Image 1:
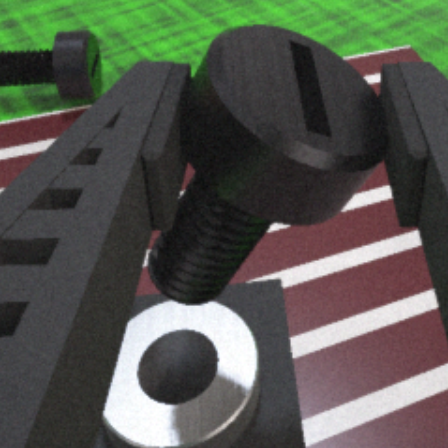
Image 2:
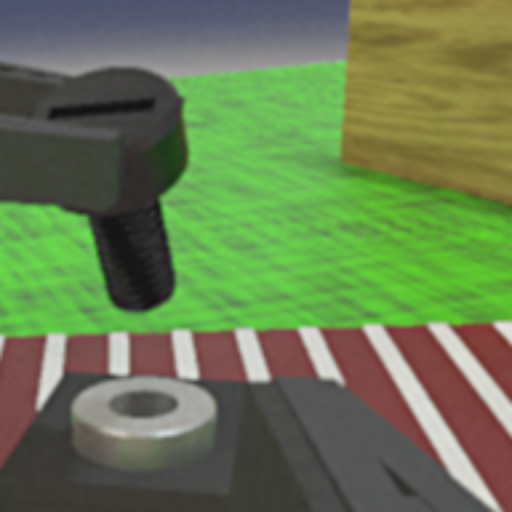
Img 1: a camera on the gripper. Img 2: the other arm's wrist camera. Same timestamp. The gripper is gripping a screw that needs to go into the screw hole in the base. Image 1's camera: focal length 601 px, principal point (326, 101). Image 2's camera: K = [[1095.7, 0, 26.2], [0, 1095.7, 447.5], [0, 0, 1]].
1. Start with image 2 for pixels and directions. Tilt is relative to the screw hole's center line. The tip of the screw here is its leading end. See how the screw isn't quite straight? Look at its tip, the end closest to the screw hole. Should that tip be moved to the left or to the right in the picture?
Left

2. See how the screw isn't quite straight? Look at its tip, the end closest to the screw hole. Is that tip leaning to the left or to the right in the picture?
Right

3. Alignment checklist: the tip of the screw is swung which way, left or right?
right

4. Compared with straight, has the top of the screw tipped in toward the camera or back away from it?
It has tipped 26 degrees in toward the camera.

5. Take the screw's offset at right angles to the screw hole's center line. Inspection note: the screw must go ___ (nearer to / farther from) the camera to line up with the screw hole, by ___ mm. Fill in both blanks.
Farther from, 3.5 mm
